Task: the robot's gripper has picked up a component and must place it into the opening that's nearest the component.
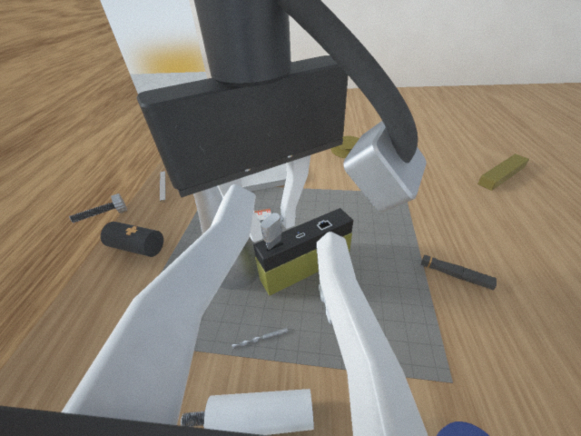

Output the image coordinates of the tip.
(274, 244)
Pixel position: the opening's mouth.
(274, 246)
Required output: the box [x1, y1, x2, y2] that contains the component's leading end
[267, 238, 281, 250]
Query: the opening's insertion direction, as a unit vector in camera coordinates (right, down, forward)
[0.04, 0.72, 0.69]
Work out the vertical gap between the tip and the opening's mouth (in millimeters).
4 mm
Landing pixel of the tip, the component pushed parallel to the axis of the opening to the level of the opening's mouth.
(274, 246)
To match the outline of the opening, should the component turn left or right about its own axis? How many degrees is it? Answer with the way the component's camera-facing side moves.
Left, 16°
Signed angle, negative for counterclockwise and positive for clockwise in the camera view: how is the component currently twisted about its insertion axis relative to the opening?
-16°
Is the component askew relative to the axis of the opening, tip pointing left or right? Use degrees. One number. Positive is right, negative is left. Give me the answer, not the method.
2
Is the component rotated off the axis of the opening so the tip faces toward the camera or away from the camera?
Away
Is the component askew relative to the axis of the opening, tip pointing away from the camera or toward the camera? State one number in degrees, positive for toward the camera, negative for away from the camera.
-11
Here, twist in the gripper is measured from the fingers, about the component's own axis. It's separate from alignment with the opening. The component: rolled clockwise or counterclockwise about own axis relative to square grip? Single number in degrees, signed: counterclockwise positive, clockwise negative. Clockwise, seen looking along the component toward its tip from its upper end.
16
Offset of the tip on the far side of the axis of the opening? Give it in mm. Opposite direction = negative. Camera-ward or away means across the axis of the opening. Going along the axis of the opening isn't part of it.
0
